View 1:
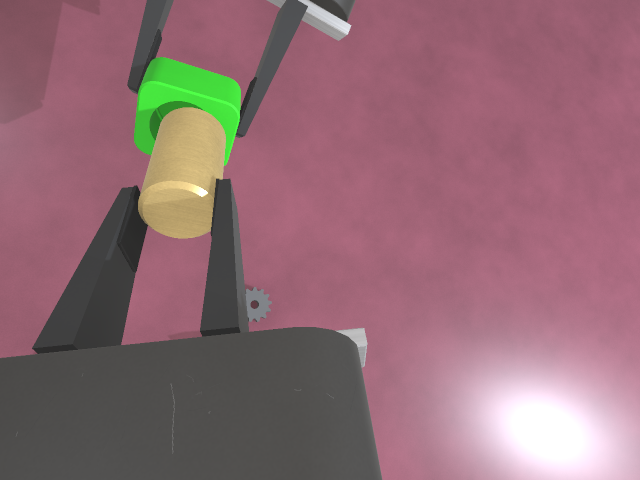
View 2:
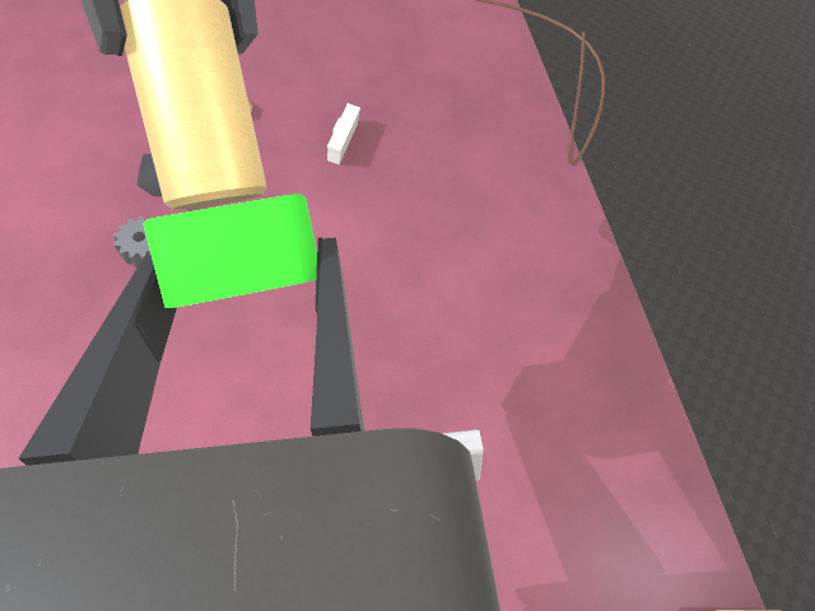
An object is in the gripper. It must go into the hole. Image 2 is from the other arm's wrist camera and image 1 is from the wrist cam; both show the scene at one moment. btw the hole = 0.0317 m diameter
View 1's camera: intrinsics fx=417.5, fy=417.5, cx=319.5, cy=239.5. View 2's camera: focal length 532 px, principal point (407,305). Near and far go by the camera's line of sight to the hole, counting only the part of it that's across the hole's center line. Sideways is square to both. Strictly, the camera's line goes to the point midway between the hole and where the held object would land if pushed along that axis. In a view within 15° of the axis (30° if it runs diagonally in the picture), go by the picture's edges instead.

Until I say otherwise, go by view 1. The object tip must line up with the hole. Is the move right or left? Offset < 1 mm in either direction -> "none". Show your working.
Tip at (193,134), hole at (183,130)
Gap along the axis ≈ 2.6 mm
Pushed straight in, it lands at (194,131)
Its miss has a component of 10.4 px right
Scale that way ≈ 2.15 px/mm
Offset = 10.4 / 2.15 = 4.8 mm
Answer: left
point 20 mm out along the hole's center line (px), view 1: (178,154)
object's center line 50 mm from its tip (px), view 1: (181,202)
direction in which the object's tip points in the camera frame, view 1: [-0.11, -0.73, 0.68]
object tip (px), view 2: (218,201)
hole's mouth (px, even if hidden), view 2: (236,207)
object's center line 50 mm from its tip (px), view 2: (179,34)
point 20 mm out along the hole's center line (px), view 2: (221,143)
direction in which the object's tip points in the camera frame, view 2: [0.17, 0.97, 0.18]
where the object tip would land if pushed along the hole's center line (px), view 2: (220,210)
